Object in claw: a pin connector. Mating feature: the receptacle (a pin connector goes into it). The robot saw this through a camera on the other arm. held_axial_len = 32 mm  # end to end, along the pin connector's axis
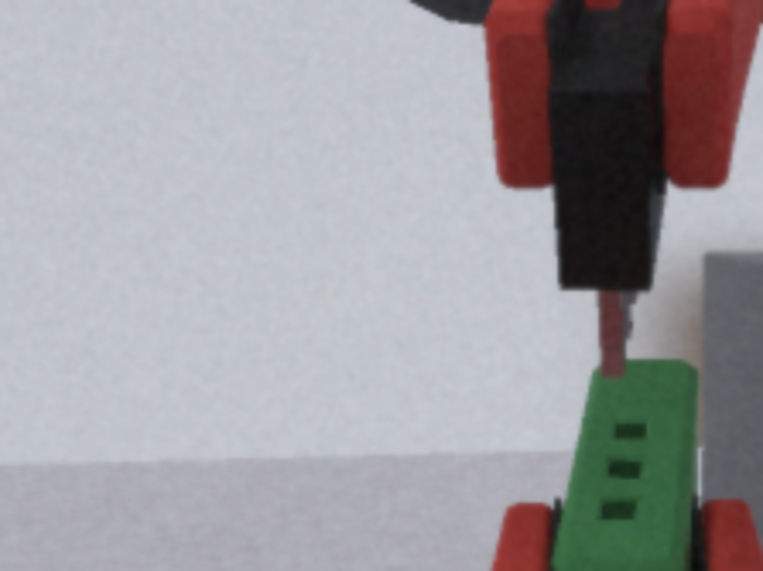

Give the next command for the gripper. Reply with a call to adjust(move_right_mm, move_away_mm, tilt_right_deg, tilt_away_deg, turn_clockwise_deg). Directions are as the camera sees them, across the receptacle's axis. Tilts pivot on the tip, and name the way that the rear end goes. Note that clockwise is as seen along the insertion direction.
adjust(0.0, 0.0, 0, 0, 0)
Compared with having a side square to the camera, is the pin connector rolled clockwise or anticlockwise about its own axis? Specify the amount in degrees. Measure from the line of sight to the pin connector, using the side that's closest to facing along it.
clockwise, 6 degrees
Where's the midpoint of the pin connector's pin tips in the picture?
(620, 334)
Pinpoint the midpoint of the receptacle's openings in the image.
(624, 466)
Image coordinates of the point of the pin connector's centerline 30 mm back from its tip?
(611, 61)
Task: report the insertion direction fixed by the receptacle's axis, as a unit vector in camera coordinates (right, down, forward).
[0.04, 0.83, 0.56]
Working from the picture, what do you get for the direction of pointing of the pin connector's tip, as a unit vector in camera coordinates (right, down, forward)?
[0.04, 0.83, 0.56]
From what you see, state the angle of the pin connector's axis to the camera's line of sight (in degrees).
61 degrees
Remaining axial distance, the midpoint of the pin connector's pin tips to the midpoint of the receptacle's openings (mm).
17.6 mm
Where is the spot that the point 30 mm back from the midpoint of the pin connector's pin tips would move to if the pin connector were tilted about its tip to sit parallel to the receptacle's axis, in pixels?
(611, 61)
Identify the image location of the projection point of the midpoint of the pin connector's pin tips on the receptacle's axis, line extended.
(620, 334)
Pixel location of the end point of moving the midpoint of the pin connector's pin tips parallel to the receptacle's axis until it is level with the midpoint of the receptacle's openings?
(624, 466)
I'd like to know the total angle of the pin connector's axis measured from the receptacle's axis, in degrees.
0 degrees
